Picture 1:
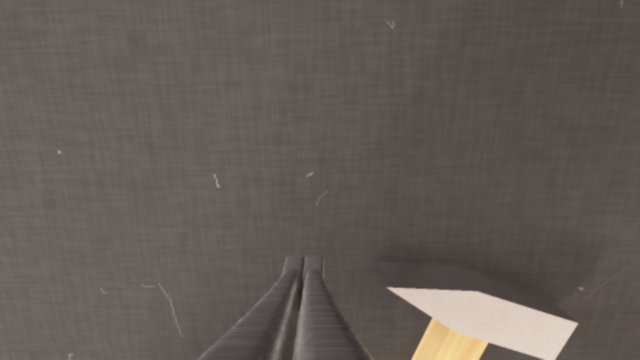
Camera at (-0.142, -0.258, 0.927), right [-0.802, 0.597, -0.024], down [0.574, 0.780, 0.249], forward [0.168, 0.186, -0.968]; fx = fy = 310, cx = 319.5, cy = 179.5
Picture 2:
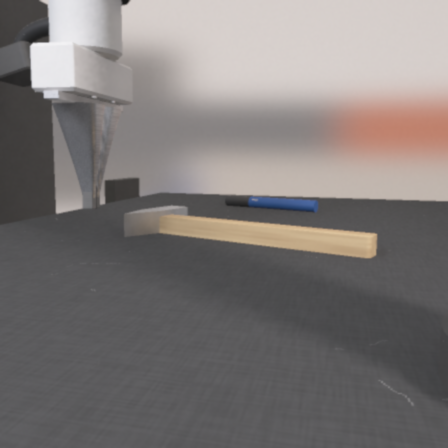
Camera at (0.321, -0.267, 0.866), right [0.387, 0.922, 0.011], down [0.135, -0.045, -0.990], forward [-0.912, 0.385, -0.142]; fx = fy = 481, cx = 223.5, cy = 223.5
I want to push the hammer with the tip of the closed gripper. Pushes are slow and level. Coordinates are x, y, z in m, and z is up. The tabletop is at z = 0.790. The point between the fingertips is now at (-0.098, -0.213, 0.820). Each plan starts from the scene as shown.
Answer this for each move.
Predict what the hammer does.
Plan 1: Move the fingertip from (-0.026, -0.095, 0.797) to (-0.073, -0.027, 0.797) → It slides, and turns counterclockwise by about 30° (seen from above).
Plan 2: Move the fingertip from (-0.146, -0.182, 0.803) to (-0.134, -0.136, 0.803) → It slides along with almost no turn.
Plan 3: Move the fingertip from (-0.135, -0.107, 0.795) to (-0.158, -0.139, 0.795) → It slides, and turns counterclockwise by about 30° (seen from above).
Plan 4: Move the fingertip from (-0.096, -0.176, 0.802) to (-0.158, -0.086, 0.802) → It slides, and turns counterclockwise by about 45° (seen from above).
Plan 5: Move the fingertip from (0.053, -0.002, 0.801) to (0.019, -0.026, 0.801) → It slides along with almost no turn.
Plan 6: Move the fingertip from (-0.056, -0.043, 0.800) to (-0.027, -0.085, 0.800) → It slides, and turns clockwise by about 15° (seen from above).
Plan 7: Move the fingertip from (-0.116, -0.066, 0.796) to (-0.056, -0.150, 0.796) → It slides, and turns clockwise by about 50° (seen from above).
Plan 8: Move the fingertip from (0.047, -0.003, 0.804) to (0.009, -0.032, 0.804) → It slides along with almost no turn.
